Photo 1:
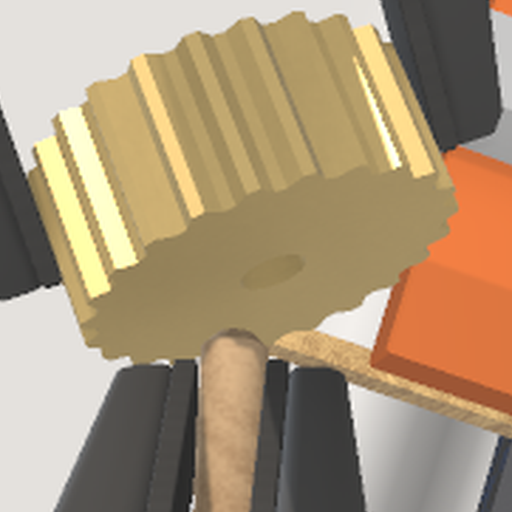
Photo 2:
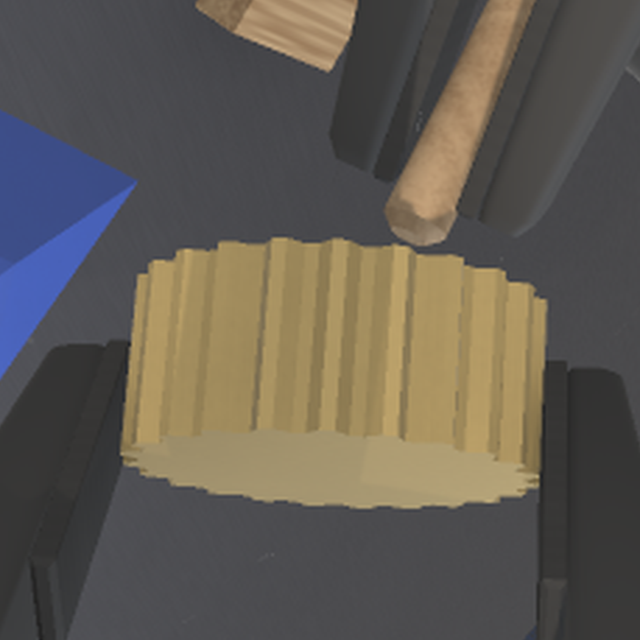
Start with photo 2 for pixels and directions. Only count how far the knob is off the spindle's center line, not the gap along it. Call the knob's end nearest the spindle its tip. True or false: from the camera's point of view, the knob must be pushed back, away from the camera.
False

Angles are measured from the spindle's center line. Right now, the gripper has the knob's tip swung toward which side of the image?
Left

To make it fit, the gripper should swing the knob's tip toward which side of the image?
Right

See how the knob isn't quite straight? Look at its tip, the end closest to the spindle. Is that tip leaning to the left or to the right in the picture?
Left

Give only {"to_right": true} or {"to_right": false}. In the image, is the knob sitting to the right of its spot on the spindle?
{"to_right": false}

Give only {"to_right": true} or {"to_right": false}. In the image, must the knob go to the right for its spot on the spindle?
{"to_right": true}

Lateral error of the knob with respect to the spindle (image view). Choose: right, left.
Left
